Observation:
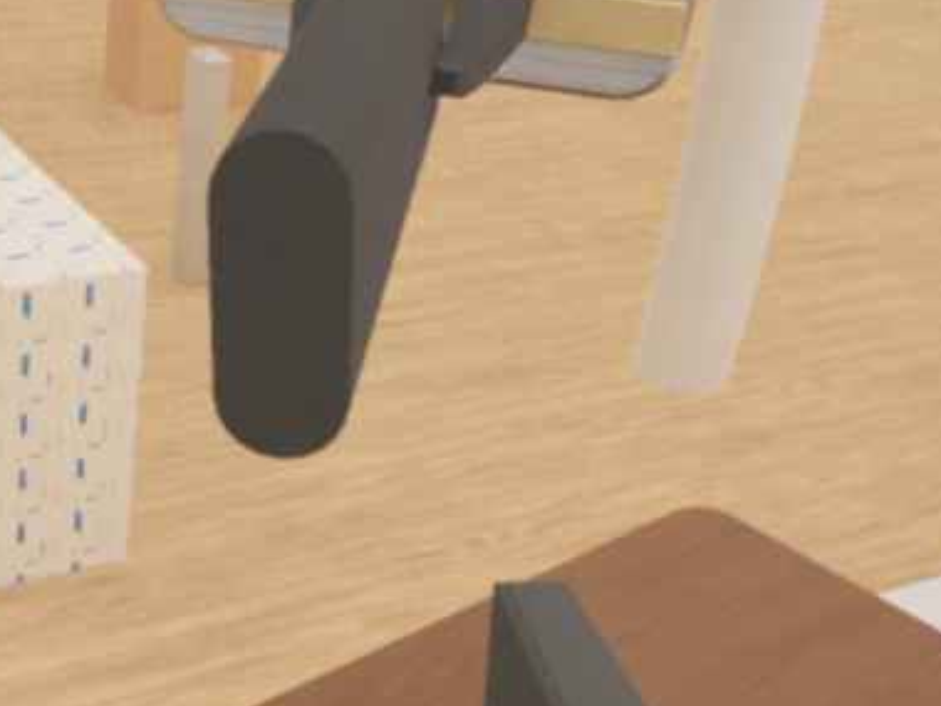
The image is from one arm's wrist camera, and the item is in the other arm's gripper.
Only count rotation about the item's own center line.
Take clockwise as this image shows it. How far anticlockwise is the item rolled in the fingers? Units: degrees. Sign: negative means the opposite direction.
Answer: 7
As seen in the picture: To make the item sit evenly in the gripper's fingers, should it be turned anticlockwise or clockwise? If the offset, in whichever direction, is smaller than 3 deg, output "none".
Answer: Clockwise
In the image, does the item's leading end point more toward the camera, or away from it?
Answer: Toward
